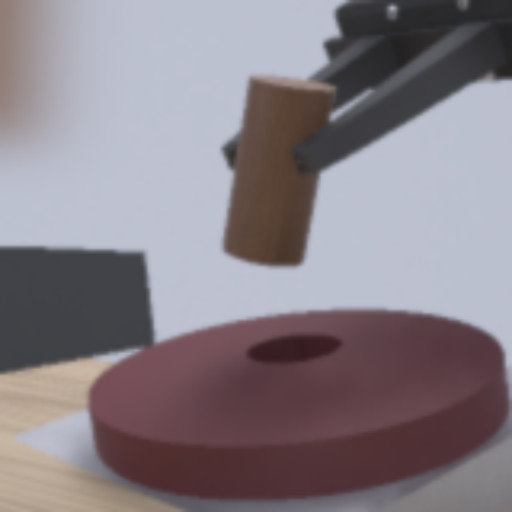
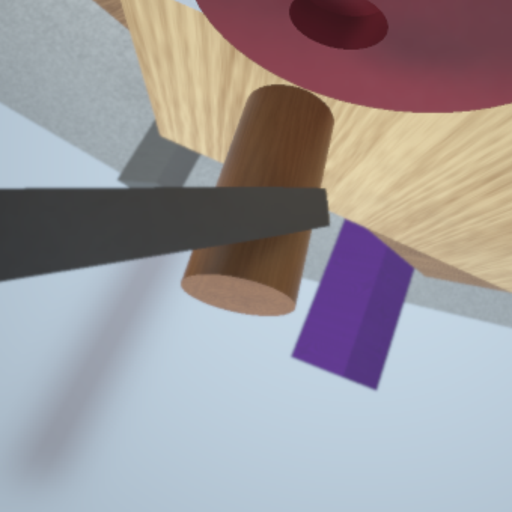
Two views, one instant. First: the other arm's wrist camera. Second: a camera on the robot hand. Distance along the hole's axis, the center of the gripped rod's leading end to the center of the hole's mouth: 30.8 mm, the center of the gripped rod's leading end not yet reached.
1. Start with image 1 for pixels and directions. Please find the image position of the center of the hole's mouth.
(293, 348)

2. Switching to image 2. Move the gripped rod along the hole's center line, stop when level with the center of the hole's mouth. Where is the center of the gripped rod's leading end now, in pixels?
(307, 33)

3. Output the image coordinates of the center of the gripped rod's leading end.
(290, 116)

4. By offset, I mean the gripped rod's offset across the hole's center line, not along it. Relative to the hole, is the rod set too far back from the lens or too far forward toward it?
Too far back from the lens, 10.9 mm.

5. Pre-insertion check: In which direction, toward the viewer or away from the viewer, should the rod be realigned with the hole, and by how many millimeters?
Toward the viewer, 10.9 mm

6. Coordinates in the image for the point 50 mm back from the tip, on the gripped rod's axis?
(249, 260)

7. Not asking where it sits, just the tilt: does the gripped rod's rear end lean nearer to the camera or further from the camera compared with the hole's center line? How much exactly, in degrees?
nearer, 17°

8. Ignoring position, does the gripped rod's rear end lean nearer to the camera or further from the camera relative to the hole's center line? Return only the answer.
nearer

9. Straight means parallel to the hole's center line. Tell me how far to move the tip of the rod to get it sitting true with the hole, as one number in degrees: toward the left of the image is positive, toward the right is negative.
3°

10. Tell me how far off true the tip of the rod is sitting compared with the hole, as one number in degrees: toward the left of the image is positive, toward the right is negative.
-3°

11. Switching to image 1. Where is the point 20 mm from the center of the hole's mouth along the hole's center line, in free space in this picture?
(285, 290)

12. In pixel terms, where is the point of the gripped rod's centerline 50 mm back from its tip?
(287, 111)

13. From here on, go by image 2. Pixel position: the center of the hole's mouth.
(338, 22)

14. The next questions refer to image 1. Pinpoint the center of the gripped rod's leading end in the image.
(262, 253)

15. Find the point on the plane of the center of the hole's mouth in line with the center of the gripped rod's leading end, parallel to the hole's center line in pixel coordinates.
(274, 339)

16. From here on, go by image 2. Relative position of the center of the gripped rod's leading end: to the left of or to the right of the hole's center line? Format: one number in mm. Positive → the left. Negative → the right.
9.4

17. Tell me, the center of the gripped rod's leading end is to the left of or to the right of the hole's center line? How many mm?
left, 9.4 mm

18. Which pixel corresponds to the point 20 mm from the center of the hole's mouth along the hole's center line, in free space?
(328, 77)
